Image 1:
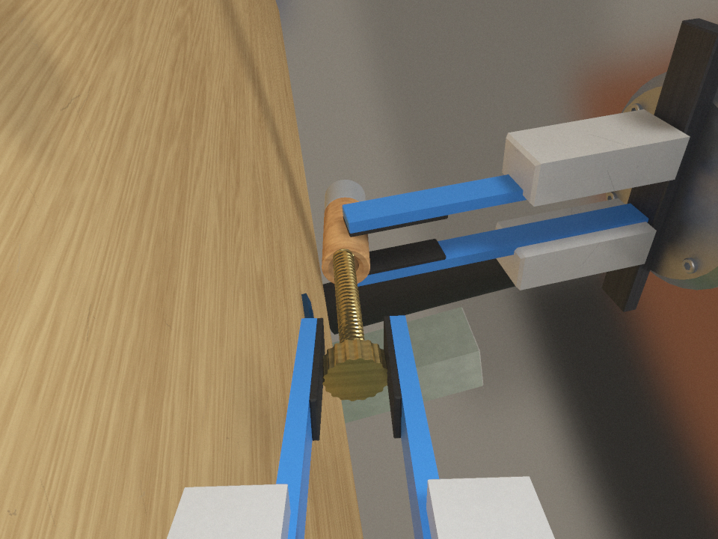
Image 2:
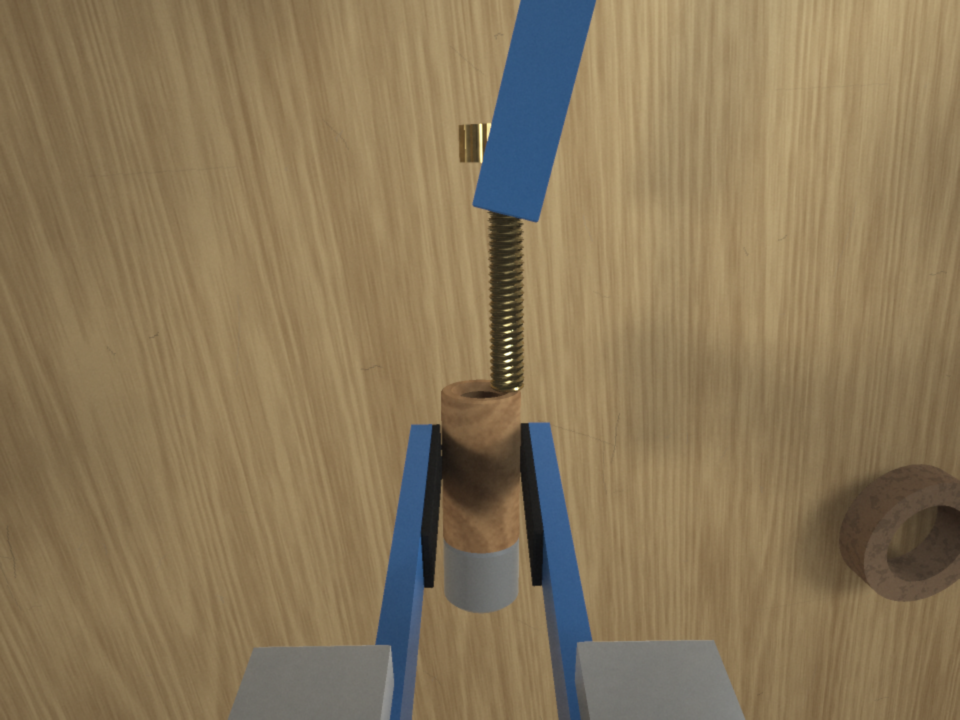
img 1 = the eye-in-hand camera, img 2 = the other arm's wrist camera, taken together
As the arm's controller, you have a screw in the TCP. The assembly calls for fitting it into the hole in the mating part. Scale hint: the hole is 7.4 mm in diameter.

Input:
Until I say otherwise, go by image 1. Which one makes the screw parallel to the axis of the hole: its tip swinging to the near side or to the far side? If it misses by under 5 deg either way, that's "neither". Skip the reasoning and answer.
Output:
neither

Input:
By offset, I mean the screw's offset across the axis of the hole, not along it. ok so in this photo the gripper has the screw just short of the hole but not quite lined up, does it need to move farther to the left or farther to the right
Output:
farther to the right

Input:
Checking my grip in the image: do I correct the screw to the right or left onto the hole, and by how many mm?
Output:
Right, 0.8 mm

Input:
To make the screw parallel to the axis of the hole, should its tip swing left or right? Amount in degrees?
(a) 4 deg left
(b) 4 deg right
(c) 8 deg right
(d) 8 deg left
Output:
b

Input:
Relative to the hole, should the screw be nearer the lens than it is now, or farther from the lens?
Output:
Farther

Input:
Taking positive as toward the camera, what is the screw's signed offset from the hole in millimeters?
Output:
+4.5 mm
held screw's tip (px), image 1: (343, 256)
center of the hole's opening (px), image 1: (346, 268)
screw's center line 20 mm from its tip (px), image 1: (348, 306)
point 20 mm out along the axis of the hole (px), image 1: (346, 317)
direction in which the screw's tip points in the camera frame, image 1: [-0.09, -0.64, 0.77]
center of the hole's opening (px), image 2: (480, 389)
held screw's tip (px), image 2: (507, 387)
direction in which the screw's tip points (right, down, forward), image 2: [0.02, 0.95, 0.30]
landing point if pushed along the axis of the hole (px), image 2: (507, 388)
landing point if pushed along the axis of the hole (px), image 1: (343, 255)
